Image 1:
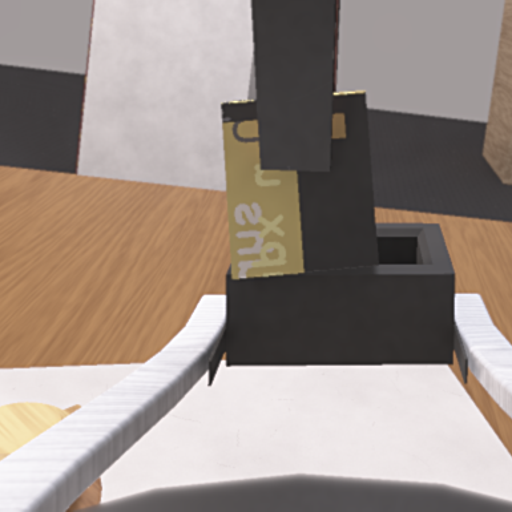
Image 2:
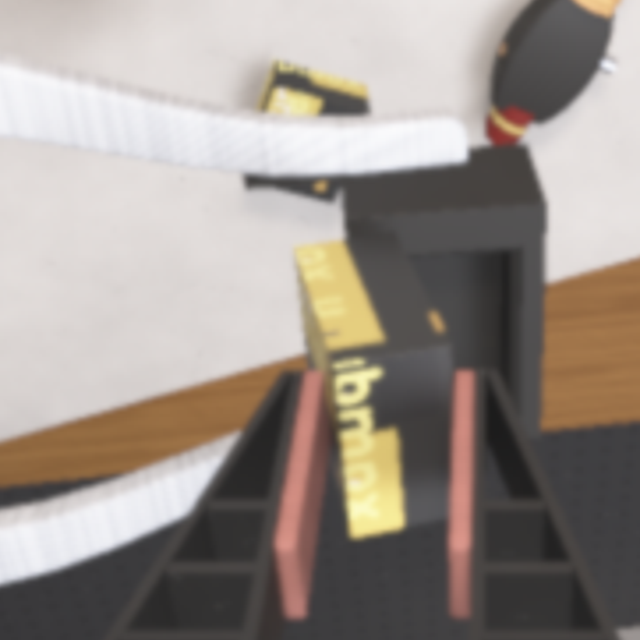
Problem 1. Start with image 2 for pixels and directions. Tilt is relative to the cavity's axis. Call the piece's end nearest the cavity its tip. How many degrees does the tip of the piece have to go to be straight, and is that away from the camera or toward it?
4.5°, toward the camera
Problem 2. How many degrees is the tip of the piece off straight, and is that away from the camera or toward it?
4.5°, away from the camera
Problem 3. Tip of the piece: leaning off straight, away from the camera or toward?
Away
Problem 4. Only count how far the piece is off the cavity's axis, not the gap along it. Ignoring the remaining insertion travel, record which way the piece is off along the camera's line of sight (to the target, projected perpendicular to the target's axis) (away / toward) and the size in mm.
Toward, 9.3 mm
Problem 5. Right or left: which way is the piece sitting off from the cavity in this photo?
left
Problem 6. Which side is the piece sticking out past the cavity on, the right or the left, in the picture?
left
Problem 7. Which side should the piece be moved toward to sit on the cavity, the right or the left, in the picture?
right
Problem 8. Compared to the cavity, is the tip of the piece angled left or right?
Left.
